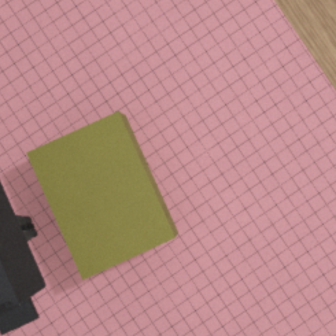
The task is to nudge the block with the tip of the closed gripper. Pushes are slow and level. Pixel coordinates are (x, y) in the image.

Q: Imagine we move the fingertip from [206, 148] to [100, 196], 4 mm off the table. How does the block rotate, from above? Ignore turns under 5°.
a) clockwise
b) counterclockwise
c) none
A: c
